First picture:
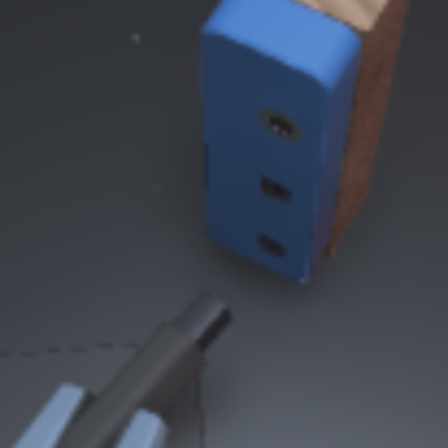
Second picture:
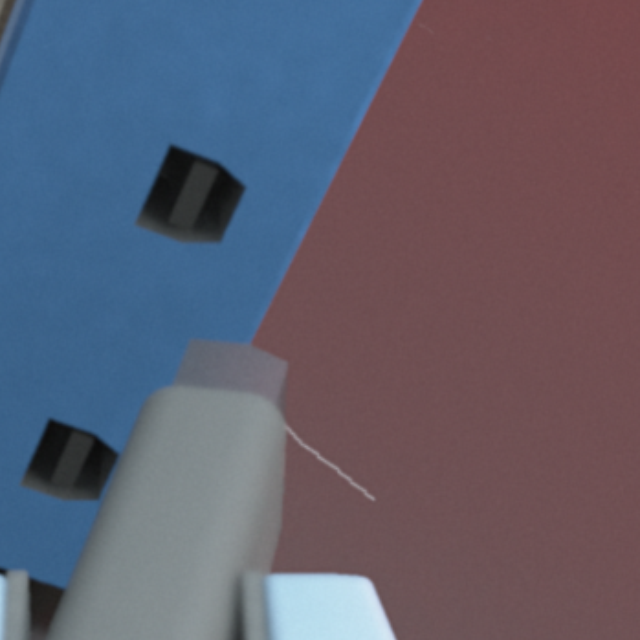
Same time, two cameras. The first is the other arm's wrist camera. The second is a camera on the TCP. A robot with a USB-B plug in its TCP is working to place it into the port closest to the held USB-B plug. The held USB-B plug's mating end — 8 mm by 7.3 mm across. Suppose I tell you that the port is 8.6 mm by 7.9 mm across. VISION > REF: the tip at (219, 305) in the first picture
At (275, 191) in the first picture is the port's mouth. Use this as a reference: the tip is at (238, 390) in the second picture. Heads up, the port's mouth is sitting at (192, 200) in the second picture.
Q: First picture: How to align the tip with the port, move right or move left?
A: Left

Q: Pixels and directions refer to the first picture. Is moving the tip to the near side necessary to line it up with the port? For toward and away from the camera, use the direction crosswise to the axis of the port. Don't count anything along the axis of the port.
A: No

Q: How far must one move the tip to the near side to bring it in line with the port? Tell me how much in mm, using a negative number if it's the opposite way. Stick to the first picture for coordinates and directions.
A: -2.7

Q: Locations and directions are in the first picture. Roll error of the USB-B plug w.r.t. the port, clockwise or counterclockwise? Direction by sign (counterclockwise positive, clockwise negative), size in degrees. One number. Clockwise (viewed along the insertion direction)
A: 22

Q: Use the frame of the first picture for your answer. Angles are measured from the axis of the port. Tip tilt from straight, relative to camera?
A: 2° toward the camera.

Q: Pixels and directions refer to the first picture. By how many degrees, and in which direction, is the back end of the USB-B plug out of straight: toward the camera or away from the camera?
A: 2°, away from the camera

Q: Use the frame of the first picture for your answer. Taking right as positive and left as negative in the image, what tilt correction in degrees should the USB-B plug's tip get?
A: -10°

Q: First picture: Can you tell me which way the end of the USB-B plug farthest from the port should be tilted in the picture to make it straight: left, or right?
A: Right
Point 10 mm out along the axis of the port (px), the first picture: (256, 223)
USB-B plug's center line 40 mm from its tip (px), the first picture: (105, 433)
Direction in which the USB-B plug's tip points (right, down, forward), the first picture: [0.64, -0.71, 0.30]
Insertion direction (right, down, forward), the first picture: [0.49, -0.80, 0.34]
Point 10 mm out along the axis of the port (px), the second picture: (192, 252)
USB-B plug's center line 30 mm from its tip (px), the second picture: (164, 612)
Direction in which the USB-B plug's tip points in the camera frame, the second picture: [0.20, -0.50, 0.84]
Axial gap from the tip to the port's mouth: 33.7 mm
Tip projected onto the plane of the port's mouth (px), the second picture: (233, 191)
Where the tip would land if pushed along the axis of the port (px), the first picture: (287, 192)
